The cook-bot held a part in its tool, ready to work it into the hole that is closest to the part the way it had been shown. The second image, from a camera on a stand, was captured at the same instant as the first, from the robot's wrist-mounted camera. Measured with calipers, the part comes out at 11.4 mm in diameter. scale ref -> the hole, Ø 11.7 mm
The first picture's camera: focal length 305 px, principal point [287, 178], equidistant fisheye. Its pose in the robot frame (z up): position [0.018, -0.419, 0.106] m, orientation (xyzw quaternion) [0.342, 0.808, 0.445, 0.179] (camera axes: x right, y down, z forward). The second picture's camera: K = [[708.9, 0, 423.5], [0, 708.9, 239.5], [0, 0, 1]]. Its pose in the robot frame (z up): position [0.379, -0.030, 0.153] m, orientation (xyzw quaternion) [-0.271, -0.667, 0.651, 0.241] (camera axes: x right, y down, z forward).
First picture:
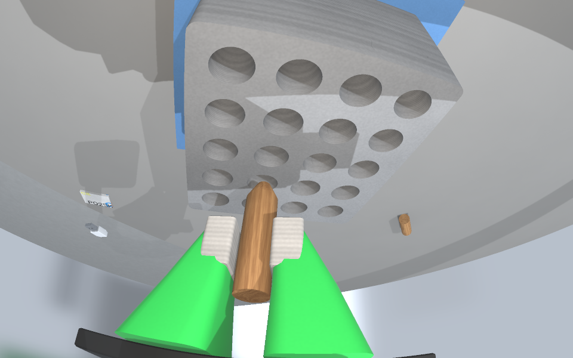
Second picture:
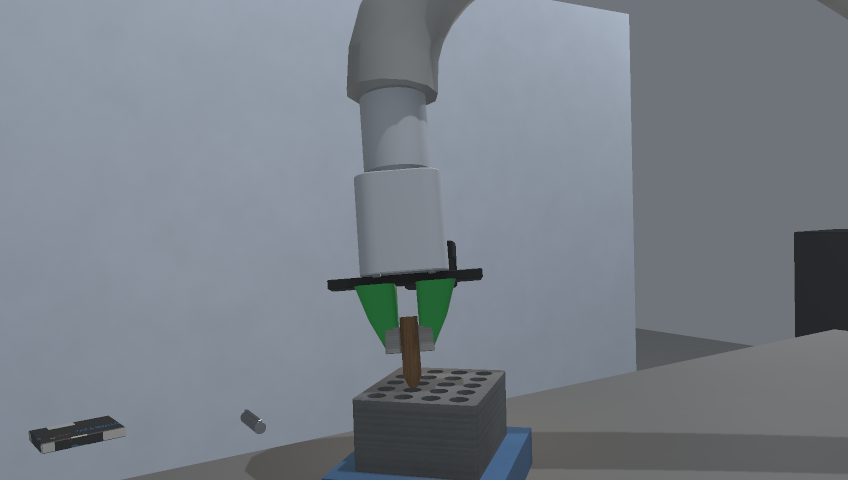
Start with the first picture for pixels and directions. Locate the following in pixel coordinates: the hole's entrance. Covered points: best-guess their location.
[262, 183]

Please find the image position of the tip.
[263, 185]

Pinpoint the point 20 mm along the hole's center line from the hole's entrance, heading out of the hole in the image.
[260, 232]

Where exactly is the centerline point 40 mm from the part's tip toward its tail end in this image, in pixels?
[252, 285]

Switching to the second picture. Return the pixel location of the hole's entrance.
[412, 389]

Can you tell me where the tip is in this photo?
[413, 387]

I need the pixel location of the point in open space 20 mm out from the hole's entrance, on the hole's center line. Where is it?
[411, 357]

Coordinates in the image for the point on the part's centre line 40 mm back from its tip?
[408, 322]

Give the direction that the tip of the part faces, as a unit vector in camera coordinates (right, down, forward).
[0.08, 0.99, -0.15]

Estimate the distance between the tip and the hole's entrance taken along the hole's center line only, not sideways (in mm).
1 mm

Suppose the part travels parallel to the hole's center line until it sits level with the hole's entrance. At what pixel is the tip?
[413, 389]

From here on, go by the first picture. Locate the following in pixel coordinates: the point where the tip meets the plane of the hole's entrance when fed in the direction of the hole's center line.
[264, 182]

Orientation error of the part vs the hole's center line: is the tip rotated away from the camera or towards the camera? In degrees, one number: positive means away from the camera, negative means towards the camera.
10

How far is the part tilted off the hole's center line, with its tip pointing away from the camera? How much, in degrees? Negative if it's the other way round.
10

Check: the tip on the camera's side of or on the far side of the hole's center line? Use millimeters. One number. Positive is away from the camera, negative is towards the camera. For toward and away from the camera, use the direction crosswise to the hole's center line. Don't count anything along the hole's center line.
-1

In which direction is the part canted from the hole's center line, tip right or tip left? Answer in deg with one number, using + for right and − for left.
4

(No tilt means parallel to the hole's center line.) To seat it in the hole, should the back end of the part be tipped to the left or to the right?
right
